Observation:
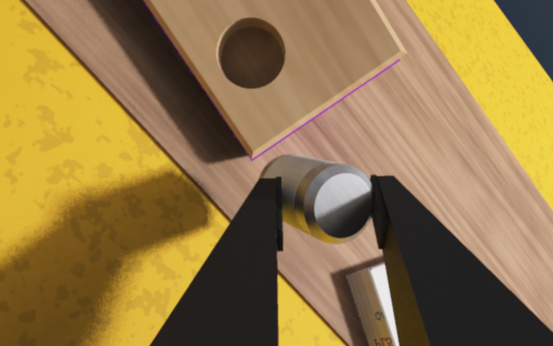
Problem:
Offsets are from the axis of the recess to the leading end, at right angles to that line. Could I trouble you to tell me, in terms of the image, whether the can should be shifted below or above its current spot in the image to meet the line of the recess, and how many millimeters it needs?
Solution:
Above, 41 mm

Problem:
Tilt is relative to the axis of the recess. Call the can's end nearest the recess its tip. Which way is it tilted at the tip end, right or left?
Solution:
left

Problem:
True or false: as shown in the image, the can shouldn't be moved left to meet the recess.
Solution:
False

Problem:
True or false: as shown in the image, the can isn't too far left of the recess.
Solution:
True

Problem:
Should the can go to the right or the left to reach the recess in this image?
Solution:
The left
